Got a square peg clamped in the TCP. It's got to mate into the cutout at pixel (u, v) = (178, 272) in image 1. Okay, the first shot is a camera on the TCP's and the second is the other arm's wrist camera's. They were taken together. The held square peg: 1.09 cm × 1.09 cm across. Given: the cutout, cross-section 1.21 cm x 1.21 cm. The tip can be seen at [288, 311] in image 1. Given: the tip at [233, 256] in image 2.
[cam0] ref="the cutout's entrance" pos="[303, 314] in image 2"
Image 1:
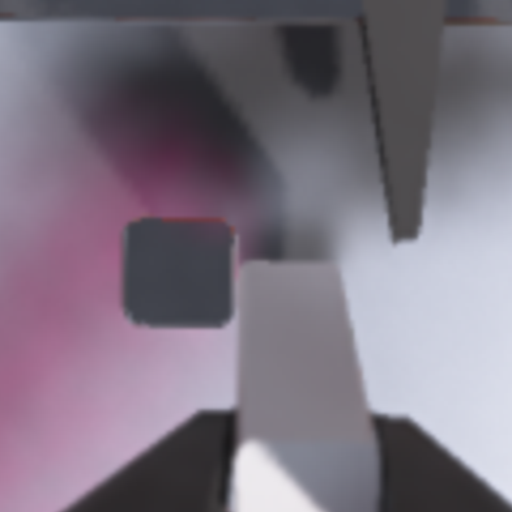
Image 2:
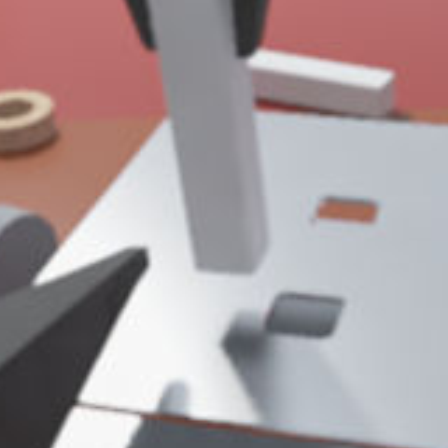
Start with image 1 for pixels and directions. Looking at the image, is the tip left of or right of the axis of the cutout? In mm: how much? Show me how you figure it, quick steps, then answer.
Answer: Tip at [288, 311], cutout at [178, 272]
Gap along the axis ≈ 9.1 mm
Pushed straight in, it lands at [290, 290]
Its miss has a component of 111.4 px right
Scale that way ≈ 9.05 px/mm
Offset = 111.4 / 9.05 = 12.3 mm
Answer: Right, 12.3 mm
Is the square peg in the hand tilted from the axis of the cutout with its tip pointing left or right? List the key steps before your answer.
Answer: Tip at [288, 311]
50 mm back along its center line: [304, 475]
If it were straight, that would be at [277, 474]
The difference has a component of 26.5 px right
At about 12.39 px/mm, that's 26.5 / 12.39 = 2.1 mm
Its rear end leans asin(2.1 / 50) = 2° that way, so its tip points left
Answer: Left
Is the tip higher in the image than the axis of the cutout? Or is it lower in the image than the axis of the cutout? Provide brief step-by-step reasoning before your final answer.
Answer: Tip at [288, 311], cutout at [178, 272]
Gap along the axis ≈ 9.1 mm
Pushed straight in, it lands at [290, 290]
Its miss has a component of 15.8 px down in the image
Scale that way ≈ 8.78 px/mm
Offset = 15.8 / 8.78 = 1.8 mm
Answer: Lower
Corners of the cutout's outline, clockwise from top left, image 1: [123, 218], [233, 220], [233, 326], [125, 324]
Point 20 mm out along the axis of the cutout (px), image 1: [164, 321]
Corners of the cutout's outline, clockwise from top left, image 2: [278, 289], [346, 297], [330, 339], [259, 331]
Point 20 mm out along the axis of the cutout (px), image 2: [298, 213]
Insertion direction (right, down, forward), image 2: [0.03, 0.85, 0.53]
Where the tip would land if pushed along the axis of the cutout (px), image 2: [237, 300]
